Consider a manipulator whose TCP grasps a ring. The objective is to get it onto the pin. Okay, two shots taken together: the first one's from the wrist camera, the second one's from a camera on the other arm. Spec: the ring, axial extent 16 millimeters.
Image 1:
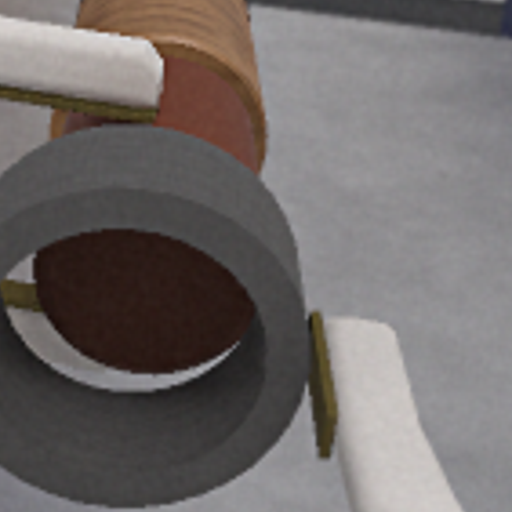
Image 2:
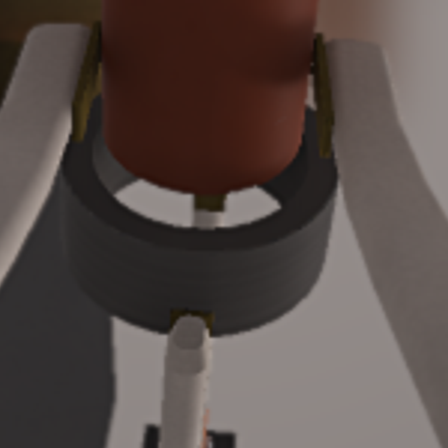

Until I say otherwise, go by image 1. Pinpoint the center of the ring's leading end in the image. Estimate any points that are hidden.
(129, 281)

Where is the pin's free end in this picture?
(151, 282)

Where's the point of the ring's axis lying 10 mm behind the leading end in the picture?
(124, 328)

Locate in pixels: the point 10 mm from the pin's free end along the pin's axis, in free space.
(148, 329)

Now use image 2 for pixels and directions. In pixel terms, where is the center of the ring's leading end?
(201, 151)

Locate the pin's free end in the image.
(201, 138)

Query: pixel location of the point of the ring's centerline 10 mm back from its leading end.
(197, 207)

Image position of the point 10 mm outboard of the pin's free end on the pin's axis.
(197, 194)

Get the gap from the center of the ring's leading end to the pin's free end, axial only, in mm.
0.3

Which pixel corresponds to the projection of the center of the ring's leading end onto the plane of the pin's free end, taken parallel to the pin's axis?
(201, 150)

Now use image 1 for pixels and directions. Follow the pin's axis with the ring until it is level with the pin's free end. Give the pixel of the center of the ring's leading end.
(129, 279)

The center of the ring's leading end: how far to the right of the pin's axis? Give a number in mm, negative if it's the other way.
-2.2

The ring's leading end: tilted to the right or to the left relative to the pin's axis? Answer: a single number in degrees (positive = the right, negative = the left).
0
